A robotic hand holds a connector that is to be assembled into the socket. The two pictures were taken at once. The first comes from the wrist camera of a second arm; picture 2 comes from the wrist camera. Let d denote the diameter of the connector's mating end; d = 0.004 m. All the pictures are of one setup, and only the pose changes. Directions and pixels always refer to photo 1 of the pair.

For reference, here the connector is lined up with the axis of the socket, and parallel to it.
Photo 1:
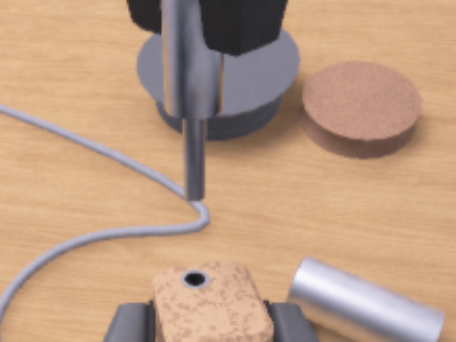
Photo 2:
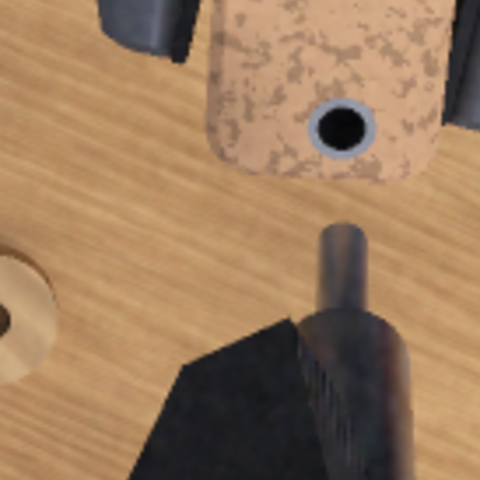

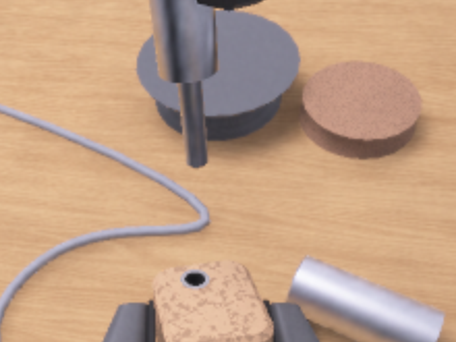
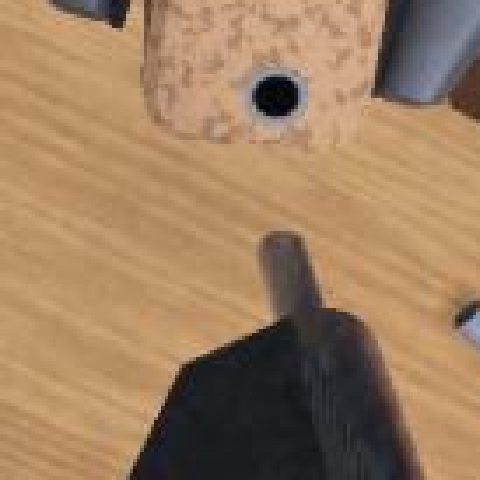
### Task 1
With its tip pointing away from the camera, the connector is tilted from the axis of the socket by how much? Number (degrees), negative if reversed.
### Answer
4
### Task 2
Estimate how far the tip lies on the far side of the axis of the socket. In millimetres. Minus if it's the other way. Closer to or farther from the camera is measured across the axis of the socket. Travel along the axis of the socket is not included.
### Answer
1
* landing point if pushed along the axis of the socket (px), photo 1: [197, 276]
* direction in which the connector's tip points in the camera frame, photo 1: [0.12, 0.80, 0.58]

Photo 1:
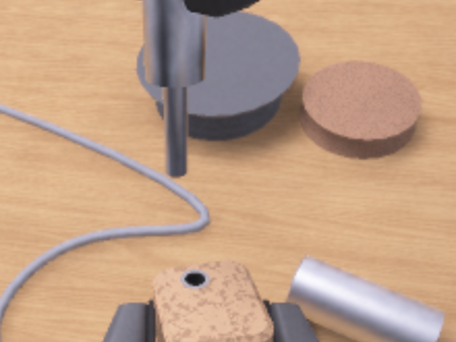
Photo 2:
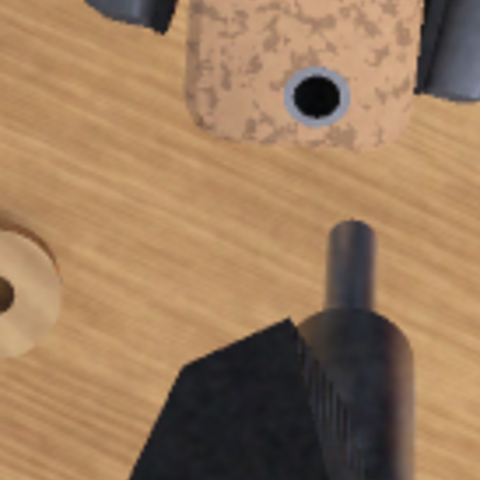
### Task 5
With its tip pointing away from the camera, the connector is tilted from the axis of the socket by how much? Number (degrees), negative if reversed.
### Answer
0
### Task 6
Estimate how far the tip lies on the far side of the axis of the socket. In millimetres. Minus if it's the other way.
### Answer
-1
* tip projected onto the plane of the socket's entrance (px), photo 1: [179, 282]
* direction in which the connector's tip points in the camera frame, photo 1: [0.03, 0.85, 0.53]
